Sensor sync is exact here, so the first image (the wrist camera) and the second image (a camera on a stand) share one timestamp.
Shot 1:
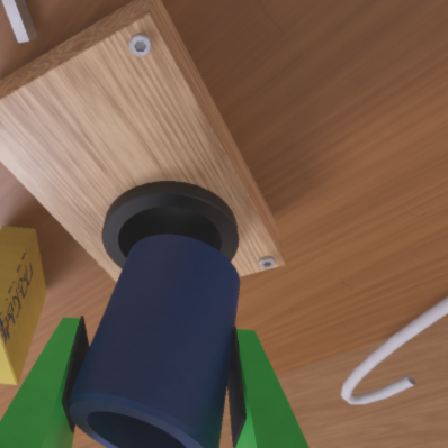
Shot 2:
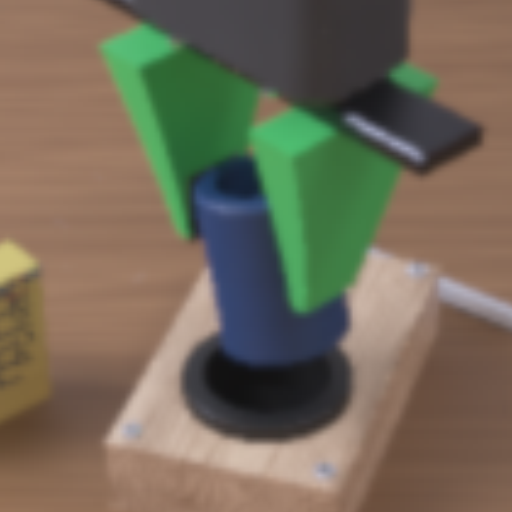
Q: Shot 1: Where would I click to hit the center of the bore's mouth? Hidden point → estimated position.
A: [169, 243]
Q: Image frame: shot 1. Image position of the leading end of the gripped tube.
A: [181, 274]
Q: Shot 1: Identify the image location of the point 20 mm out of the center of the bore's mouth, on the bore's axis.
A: [167, 293]
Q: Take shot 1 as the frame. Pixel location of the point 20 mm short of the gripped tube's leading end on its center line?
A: [165, 332]
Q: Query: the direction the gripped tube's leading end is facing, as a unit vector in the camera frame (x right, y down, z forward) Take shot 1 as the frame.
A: [0.30, -0.60, 0.74]
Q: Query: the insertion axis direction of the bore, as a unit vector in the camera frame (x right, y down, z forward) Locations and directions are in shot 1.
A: [0.09, -0.62, 0.78]
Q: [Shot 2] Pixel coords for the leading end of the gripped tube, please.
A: [286, 330]
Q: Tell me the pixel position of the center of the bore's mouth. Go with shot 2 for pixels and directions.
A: [266, 372]
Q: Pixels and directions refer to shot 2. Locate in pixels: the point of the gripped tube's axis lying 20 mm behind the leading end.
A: [275, 265]
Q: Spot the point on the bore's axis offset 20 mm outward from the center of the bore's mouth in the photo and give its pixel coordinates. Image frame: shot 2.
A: [266, 314]
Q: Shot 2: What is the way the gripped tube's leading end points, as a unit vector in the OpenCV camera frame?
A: [0.20, 0.85, 0.48]
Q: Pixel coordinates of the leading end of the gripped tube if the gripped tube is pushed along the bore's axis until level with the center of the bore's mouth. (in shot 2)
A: [286, 373]
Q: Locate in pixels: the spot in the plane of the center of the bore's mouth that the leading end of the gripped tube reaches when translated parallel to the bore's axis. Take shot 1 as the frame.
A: [181, 238]
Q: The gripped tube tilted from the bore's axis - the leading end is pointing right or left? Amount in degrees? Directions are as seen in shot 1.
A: right, 12 deg
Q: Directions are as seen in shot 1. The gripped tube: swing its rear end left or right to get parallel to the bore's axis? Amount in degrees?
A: right, 12 deg
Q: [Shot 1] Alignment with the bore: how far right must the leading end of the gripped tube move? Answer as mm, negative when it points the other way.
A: -4.3
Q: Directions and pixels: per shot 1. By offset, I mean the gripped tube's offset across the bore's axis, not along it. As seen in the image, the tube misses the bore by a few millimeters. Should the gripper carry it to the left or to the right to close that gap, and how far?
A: To the left, 4.3 mm
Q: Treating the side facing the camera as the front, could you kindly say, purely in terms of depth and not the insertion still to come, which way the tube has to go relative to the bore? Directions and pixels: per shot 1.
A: Toward the back
